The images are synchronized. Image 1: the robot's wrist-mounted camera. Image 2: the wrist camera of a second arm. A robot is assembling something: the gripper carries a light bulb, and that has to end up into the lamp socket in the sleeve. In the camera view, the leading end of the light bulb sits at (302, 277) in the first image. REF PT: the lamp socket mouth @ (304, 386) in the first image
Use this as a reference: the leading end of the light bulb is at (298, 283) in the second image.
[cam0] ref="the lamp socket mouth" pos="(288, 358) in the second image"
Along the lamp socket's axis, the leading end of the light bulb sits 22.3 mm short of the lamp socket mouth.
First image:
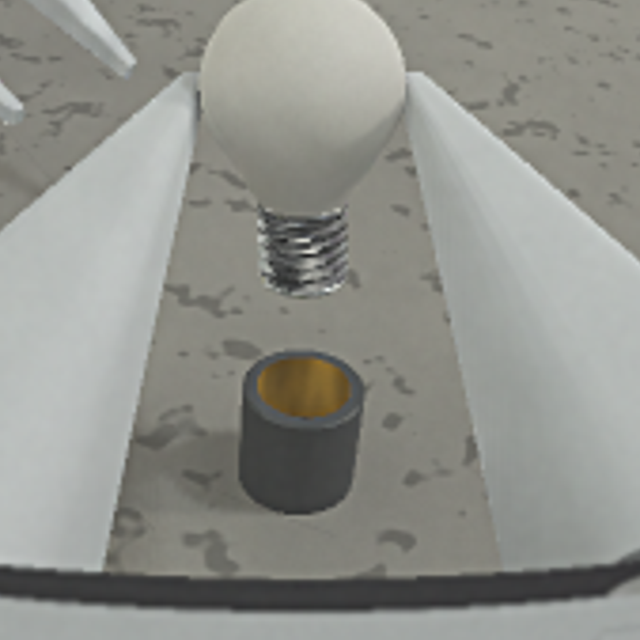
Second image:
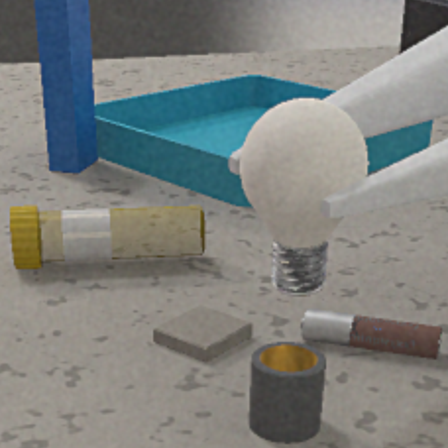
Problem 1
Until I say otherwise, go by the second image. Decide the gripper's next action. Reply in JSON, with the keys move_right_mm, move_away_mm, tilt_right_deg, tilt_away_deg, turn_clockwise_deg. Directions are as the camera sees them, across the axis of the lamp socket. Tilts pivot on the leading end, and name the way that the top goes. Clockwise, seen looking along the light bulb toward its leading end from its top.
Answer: {"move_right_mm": -1.3, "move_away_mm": 1.3, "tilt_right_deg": 1, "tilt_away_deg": 7, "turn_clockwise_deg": 0}
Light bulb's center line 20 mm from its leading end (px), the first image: (302, 159)
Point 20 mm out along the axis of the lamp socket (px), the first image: (313, 290)
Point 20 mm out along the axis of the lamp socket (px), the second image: (293, 290)
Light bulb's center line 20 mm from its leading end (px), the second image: (301, 211)
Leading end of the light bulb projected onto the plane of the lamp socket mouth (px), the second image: (293, 360)
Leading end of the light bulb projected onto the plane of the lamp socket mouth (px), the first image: (293, 385)
